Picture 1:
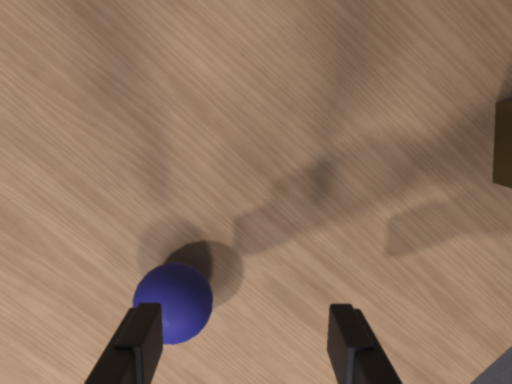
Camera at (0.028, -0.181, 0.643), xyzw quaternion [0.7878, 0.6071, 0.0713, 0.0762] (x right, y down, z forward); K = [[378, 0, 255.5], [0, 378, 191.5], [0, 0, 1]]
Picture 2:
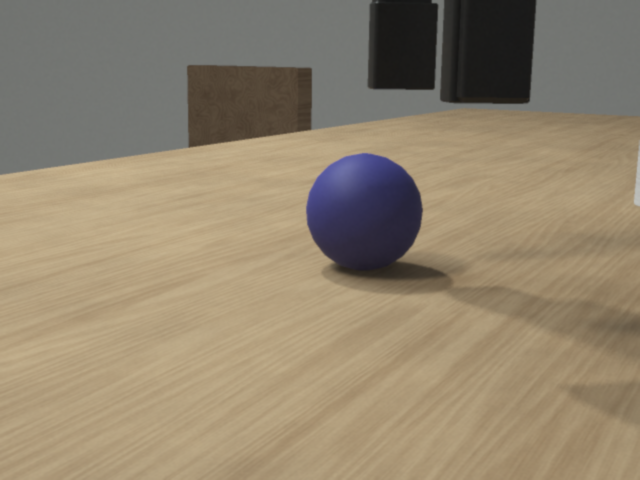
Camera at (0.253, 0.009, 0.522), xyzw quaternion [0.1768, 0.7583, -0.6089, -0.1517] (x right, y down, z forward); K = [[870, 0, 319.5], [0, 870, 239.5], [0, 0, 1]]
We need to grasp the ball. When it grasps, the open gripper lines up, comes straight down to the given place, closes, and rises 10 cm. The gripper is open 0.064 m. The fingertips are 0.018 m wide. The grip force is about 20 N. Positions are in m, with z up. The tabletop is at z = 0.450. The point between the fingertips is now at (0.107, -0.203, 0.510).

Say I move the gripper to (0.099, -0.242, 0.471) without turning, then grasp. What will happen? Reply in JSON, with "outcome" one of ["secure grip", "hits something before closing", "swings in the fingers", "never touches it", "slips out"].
{"outcome": "secure grip"}

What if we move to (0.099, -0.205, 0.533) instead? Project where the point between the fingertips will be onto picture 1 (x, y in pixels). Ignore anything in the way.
(231, 347)

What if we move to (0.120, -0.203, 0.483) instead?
(253, 320)

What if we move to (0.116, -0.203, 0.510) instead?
(251, 347)
